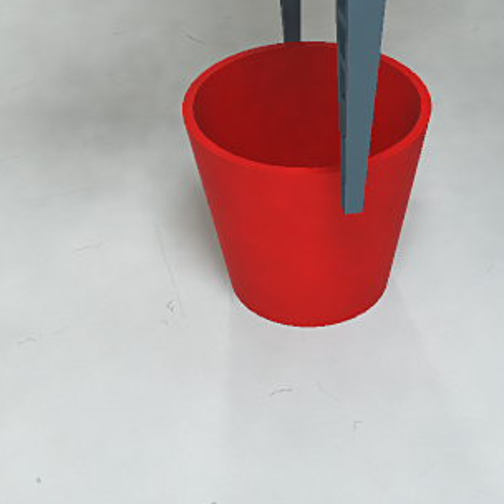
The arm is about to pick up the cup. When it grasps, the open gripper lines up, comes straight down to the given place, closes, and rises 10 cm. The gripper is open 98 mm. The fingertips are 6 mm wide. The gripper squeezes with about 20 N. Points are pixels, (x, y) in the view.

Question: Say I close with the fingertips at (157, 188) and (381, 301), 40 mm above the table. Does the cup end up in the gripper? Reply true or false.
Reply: false
